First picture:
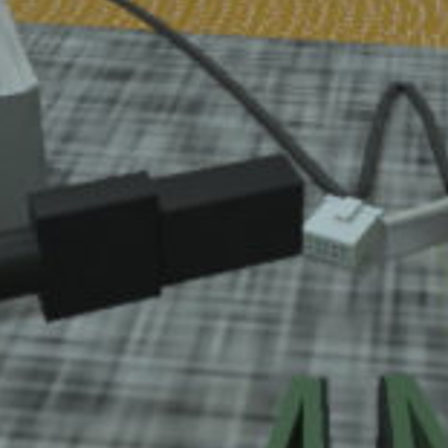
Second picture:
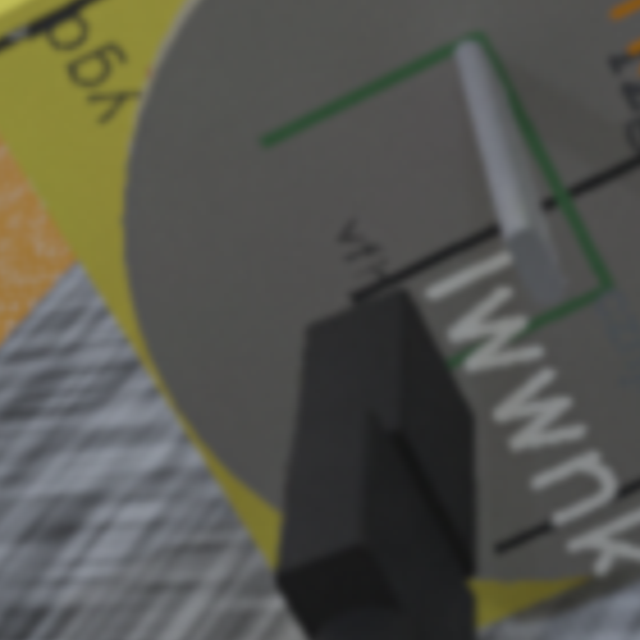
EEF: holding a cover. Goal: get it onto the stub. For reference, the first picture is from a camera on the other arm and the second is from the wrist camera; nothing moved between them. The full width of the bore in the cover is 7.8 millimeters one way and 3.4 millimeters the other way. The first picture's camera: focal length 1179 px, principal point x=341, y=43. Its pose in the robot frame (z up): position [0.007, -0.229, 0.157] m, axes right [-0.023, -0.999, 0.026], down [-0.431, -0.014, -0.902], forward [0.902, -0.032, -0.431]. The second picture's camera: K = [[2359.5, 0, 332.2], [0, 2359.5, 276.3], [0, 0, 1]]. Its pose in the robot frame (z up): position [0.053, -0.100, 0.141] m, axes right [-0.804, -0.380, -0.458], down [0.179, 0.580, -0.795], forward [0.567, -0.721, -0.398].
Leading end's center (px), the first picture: x=293, y=203
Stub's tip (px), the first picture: x=381, y=240
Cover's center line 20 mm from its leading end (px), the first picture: x=160, y=232
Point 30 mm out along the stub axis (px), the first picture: x=183, y=302
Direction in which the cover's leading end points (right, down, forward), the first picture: [0.91, -0.15, 0.38]
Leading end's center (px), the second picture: x=390, y=372
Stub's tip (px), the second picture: x=536, y=266
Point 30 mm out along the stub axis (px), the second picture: x=590, y=455
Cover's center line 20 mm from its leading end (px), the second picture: x=385, y=516
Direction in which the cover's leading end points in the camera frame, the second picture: [0.04, -0.46, 0.89]
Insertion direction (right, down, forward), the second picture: [-0.04, -0.43, 0.90]
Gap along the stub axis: 0.0073 m
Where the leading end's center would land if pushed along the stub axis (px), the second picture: x=384, y=329
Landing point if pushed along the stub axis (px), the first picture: x=336, y=191
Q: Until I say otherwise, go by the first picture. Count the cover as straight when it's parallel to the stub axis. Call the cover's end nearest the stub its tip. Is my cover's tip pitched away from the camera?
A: No.
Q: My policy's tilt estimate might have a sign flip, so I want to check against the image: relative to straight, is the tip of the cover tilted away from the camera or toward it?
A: The tip is tilted toward the camera.
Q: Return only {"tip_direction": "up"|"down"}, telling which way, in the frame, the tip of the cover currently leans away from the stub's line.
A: {"tip_direction": "down"}
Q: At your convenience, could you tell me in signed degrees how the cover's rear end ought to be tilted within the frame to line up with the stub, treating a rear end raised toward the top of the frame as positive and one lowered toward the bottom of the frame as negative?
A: -4°
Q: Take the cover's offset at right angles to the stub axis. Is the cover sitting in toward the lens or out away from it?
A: out
